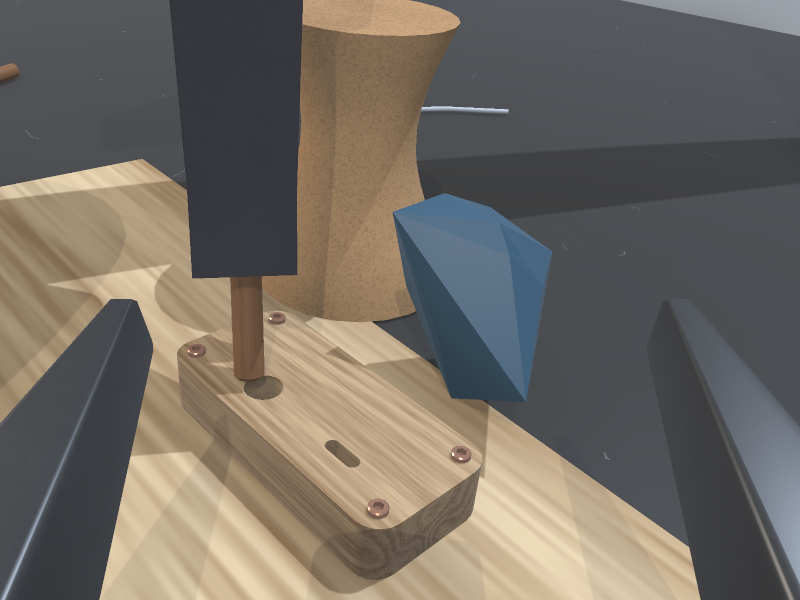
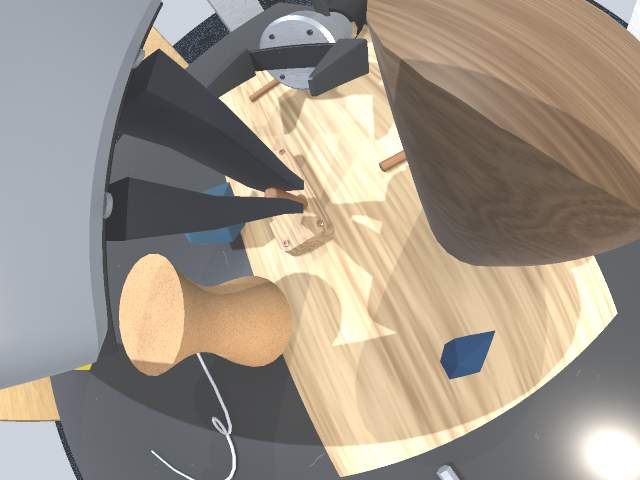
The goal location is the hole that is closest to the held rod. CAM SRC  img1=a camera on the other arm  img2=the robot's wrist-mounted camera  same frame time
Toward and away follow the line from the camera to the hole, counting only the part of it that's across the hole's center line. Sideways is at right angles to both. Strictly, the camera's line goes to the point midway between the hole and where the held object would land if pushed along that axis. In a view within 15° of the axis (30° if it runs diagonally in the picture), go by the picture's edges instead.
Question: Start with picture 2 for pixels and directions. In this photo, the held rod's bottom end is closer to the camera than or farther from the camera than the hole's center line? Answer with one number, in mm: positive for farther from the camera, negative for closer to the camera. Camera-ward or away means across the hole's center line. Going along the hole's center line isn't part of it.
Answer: -5

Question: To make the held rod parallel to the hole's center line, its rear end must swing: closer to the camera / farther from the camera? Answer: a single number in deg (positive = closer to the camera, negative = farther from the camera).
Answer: -12

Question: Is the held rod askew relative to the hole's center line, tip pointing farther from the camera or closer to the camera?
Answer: Farther

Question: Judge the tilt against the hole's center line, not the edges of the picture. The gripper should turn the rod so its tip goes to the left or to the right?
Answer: So the tip goes to the left.

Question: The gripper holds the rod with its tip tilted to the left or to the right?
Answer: The tip is tilted to the right.
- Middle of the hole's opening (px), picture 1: (263, 387)
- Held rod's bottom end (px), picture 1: (249, 377)
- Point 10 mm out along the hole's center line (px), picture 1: (263, 354)
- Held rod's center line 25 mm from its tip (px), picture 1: (246, 280)
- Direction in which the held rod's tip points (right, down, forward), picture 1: [-0.02, 0.96, 0.27]
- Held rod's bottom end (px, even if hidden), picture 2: (303, 204)
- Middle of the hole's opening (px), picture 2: (299, 200)
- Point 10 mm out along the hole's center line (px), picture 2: (293, 194)
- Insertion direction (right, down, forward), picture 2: [0.32, 0.28, 0.90]
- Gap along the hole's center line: 1 mm
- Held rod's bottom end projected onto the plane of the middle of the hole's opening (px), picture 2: (303, 205)
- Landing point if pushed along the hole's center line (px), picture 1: (249, 380)
